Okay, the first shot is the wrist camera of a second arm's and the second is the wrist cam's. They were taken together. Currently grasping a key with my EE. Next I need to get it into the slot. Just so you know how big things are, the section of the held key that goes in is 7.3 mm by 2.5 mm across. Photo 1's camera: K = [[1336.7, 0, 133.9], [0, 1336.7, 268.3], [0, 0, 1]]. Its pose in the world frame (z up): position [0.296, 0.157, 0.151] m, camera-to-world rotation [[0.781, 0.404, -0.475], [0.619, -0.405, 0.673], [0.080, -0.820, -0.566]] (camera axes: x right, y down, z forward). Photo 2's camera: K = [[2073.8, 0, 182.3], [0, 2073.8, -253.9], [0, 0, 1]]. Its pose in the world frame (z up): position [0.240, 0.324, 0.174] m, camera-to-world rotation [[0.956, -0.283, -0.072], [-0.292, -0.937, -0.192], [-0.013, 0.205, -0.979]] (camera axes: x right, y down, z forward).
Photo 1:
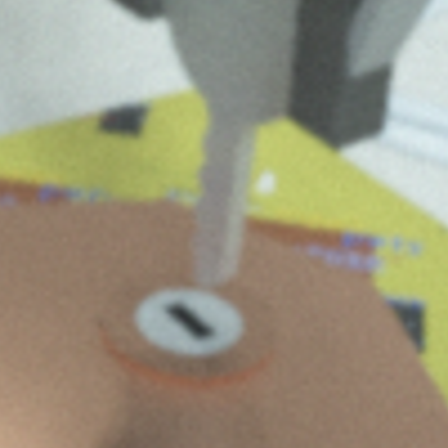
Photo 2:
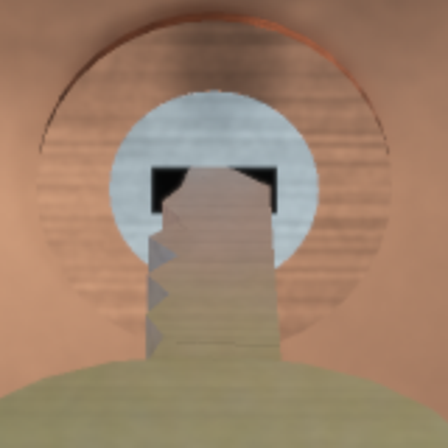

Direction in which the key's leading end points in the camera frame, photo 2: [0.01, -0.20, 0.98]
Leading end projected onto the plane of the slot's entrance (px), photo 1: [203, 313]
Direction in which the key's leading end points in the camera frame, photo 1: [-0.08, 0.82, 0.57]
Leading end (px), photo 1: [207, 282]
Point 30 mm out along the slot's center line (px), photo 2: [214, 442]
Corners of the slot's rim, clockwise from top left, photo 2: [150, 165], [277, 166], [276, 214], [150, 213]
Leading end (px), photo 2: [208, 185]
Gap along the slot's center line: 5.0 mm
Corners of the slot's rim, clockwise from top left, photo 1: [160, 308], [180, 300], [218, 334], [197, 341]
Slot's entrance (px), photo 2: [213, 189]
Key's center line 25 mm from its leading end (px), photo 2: [207, 395]
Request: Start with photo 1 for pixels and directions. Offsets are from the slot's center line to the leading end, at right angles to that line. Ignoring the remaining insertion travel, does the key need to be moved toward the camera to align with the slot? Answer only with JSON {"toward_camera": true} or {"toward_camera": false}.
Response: {"toward_camera": true}
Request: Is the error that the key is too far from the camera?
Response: Yes
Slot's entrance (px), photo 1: [189, 320]
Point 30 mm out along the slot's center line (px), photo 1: [216, 110]
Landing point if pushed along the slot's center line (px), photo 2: [208, 152]
